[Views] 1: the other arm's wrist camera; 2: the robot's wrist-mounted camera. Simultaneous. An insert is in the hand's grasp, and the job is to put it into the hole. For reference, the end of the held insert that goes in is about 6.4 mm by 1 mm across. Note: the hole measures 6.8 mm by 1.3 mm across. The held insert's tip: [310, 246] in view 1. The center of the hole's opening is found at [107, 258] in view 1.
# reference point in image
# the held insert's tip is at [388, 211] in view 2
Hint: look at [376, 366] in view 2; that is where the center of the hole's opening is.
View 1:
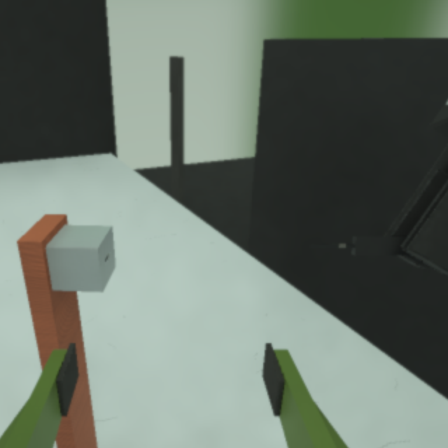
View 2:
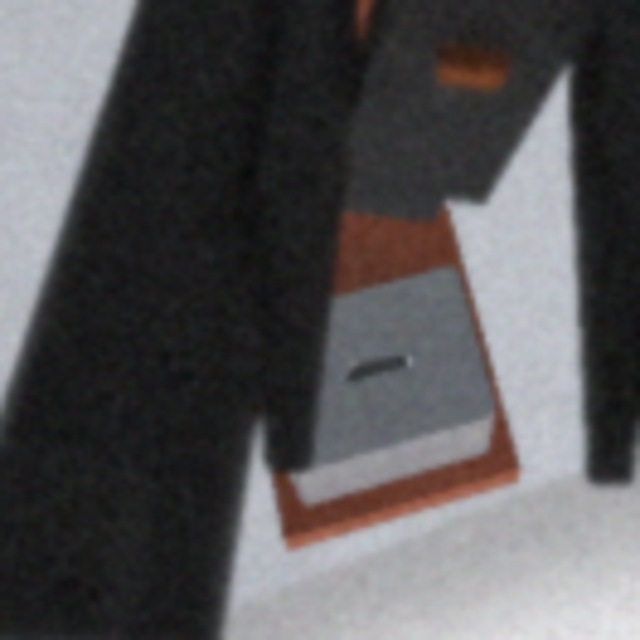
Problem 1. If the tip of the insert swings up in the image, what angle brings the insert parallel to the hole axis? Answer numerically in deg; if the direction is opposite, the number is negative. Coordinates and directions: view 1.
2

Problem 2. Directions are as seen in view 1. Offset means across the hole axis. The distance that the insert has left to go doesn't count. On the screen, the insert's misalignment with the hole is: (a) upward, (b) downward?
(a) upward

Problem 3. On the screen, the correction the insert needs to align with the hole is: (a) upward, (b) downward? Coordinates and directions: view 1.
(b) downward

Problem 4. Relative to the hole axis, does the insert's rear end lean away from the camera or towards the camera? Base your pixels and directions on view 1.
Towards

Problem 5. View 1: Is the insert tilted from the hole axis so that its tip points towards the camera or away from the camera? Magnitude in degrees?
8° away

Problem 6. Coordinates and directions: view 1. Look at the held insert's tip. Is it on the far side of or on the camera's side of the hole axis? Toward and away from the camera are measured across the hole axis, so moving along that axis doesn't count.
Camera's side

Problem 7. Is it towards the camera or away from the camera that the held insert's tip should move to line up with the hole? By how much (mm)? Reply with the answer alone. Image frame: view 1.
3.2 mm away

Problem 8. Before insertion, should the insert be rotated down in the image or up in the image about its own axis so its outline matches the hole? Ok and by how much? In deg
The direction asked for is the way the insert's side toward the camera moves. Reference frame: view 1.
20° down
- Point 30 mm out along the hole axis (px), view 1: [197, 260]
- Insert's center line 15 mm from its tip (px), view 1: [361, 245]
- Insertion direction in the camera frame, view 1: [-0.99, -0.04, 0.10]
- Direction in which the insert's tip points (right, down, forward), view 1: [-0.97, -0.04, 0.25]
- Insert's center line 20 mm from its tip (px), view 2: [430, 112]
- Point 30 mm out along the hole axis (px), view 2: [367, 277]
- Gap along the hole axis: 65.0 mm
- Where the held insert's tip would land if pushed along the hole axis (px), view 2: [400, 429]
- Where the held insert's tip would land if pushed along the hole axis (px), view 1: [105, 240]

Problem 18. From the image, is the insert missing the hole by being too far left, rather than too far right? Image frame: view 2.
No

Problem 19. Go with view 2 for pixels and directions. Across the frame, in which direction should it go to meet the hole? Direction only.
left

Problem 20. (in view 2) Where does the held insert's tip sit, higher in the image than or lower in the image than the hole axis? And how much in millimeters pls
6.0 mm lower

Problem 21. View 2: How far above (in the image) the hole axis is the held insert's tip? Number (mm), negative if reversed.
-6.0
